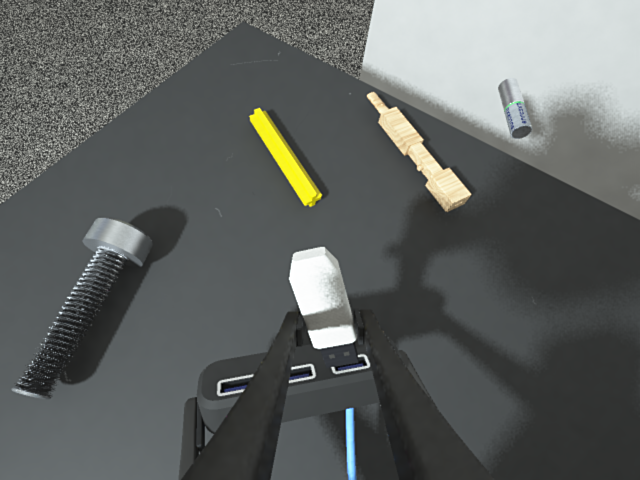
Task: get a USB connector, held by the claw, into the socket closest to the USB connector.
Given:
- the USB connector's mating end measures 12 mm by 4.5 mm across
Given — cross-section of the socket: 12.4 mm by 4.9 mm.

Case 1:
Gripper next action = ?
Tilt the USB connector's tail end 12° right and 3° away from the camera, pivoting on its leading end. Twist it 12° counterclockwise, as seen from its tail end. Move the USB connector 2.9 mm right and 2.7 mm away from the camera. Then guide it straight in.

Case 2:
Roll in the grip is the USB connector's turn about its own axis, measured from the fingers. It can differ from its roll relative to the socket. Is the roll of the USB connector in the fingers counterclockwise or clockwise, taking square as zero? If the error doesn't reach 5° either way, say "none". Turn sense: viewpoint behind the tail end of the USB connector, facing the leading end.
none

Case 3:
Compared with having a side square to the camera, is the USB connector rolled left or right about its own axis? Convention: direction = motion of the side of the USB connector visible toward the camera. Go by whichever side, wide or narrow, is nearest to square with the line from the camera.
left
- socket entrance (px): (350,363)
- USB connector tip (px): (342,360)
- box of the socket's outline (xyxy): [332, 356, 367, 371]
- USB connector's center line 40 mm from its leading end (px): (315,274)
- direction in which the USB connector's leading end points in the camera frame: [0.24, 0.83, 0.50]
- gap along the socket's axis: 4.3 mm
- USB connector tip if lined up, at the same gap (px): (350,355)
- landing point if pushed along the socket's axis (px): (342,369)
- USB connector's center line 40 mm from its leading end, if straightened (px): (341,268)
